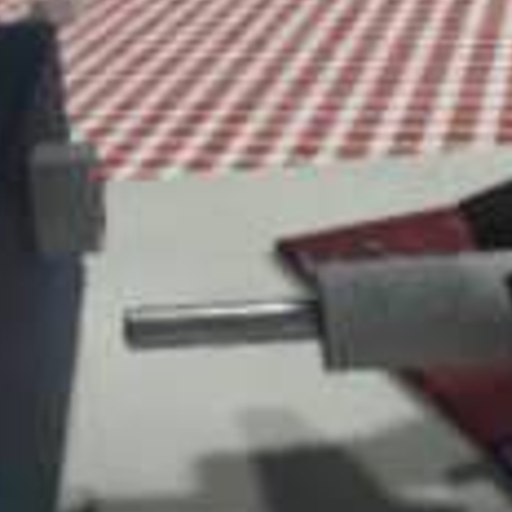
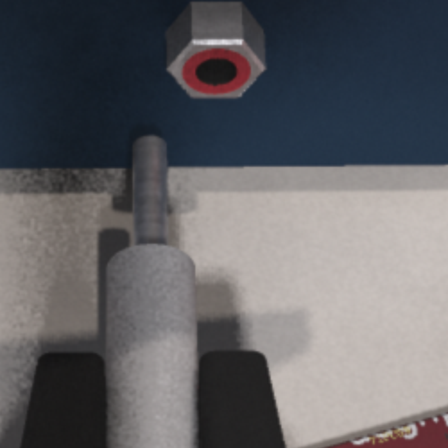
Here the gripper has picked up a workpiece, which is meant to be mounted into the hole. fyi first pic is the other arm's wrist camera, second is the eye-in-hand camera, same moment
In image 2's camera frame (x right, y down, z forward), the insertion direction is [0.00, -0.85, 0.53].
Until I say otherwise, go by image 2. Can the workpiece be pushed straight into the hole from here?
Not yet. Move the workpiece 7.9 mm right and 10.5 mm to the near side. Then slide it straight in.
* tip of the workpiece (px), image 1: [124, 330]
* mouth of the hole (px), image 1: [100, 196]
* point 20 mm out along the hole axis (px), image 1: [311, 179]
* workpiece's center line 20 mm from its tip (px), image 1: [343, 316]
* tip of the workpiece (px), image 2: [149, 142]
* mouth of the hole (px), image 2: [216, 71]
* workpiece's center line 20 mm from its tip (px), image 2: [151, 284]
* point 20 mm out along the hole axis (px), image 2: [222, 216]
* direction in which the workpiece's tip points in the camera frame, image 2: [0.00, -0.85, 0.53]
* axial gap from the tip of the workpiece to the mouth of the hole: 1.5 mm
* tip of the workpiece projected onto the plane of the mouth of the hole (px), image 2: [149, 132]
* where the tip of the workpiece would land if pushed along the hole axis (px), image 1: [108, 331]
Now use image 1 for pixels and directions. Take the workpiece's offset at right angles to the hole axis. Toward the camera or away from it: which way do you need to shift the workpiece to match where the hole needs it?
Away
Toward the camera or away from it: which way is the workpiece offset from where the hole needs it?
Toward
